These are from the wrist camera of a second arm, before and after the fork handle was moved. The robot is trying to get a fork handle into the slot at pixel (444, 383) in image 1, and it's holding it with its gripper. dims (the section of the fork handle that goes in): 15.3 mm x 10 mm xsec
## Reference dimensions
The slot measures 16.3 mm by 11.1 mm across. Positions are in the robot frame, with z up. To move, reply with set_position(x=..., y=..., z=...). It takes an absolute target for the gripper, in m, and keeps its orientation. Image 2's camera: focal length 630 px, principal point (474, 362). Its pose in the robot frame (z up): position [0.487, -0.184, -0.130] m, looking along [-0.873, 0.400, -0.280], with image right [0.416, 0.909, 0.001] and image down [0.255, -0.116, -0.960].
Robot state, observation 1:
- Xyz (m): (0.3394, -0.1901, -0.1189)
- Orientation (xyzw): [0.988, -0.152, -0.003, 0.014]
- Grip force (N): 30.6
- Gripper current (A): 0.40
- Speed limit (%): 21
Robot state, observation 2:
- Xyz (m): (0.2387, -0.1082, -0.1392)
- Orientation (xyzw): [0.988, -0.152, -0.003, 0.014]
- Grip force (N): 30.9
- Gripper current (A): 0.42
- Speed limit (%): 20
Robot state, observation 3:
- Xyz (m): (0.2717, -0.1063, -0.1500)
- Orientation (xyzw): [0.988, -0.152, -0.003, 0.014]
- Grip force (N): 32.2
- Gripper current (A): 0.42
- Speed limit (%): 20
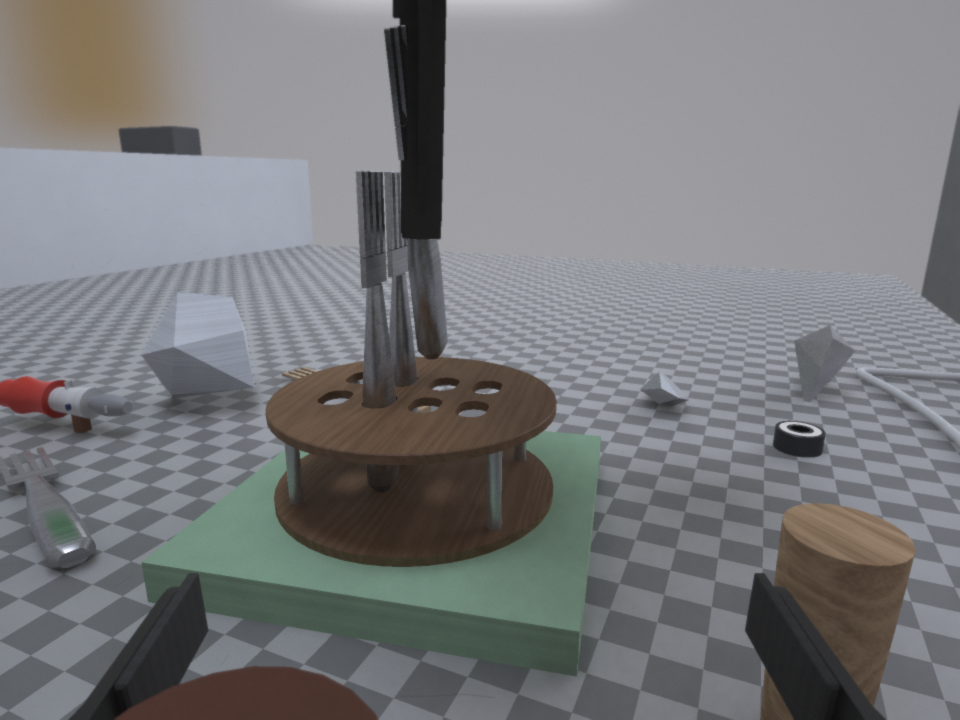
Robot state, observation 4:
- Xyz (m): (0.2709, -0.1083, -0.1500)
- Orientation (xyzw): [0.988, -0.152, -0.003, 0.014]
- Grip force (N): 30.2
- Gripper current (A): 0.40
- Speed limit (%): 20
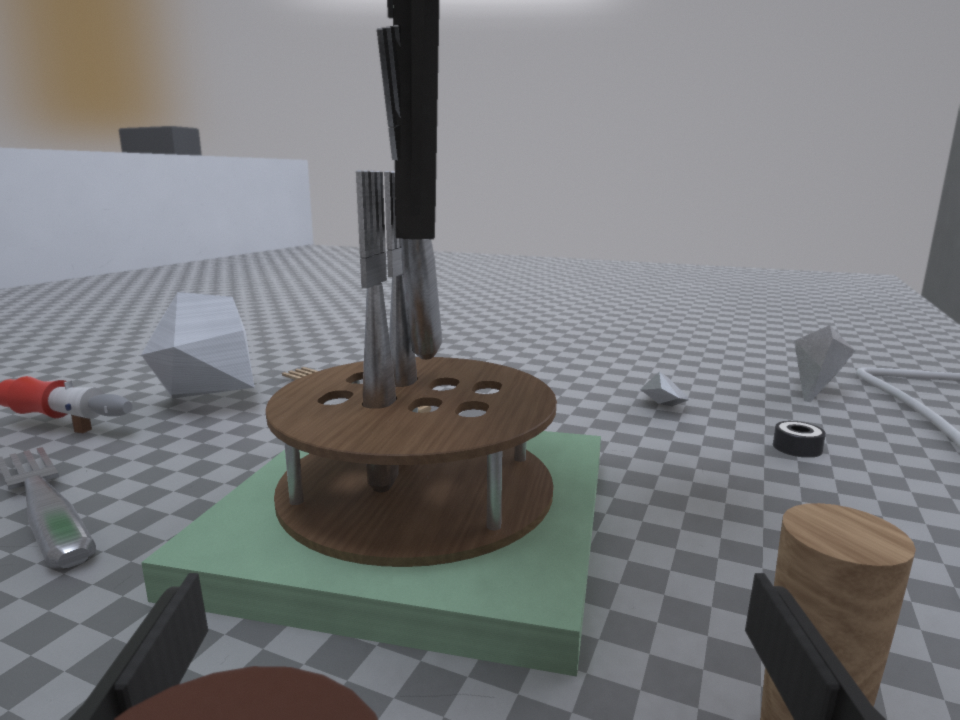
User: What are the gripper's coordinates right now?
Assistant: (0.2709, -0.1083, -0.1500)
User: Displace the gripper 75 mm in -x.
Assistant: set_position(x=0.1959, y=-0.1083, z=-0.1500)
